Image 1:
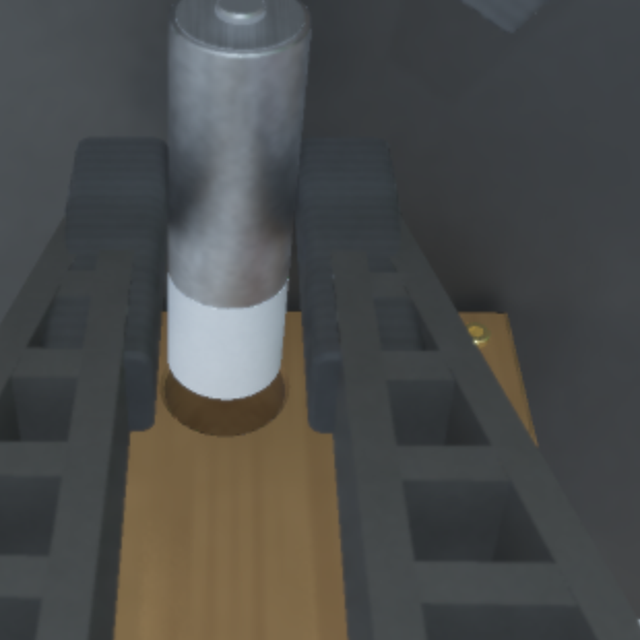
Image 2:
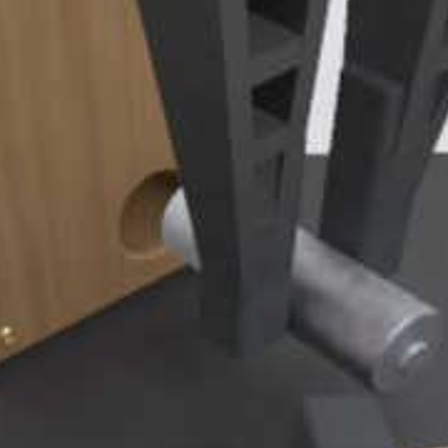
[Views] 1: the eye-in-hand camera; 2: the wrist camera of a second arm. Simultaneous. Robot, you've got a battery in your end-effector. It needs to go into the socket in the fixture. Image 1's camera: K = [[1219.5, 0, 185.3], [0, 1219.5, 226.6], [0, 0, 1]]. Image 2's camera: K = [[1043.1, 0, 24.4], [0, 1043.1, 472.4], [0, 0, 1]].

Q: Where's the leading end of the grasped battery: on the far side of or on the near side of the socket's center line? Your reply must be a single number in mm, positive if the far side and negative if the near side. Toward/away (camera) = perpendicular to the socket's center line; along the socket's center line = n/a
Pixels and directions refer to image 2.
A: -3.4
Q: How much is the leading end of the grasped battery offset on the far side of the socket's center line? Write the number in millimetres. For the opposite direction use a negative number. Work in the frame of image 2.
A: -3.4
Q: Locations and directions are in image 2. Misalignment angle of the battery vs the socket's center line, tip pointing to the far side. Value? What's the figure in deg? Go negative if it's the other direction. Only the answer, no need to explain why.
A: 0.7
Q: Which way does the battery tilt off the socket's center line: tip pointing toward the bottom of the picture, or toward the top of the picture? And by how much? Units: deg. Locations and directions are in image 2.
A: up, 1.9 degrees
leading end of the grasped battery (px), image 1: [224, 358]
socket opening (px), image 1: [224, 385]
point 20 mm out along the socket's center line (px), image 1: [224, 278]
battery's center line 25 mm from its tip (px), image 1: [231, 206]
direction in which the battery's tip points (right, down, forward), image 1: [-0.01, 0.75, 0.66]
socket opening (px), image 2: [156, 215]
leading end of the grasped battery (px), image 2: [193, 215]
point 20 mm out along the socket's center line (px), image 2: [228, 259]
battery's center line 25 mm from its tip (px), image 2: [291, 278]
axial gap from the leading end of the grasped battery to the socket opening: 10.7 mm
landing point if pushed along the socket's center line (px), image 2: [154, 192]
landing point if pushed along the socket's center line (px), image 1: [224, 412]
